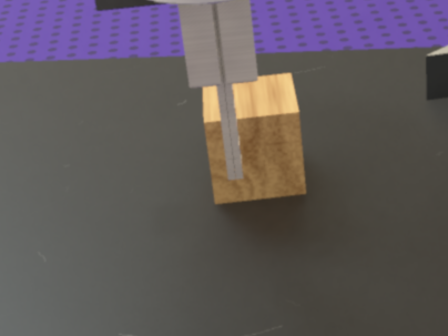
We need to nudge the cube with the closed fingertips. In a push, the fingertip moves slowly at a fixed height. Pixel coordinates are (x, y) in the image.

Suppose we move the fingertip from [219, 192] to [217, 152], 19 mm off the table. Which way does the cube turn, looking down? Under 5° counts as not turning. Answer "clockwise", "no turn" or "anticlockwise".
clockwise
